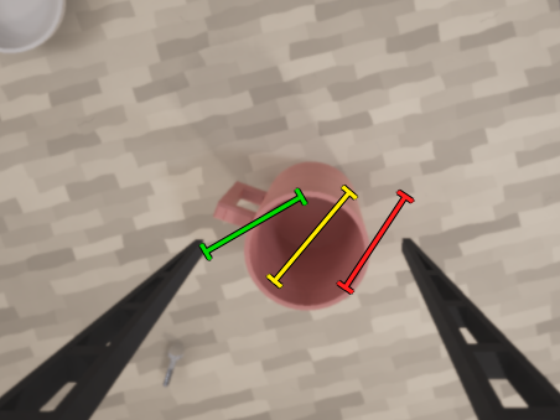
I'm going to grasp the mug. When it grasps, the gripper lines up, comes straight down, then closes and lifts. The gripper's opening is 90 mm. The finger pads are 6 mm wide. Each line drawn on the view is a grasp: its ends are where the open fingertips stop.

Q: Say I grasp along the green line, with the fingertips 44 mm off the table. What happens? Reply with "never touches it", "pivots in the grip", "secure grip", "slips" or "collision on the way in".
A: secure grip
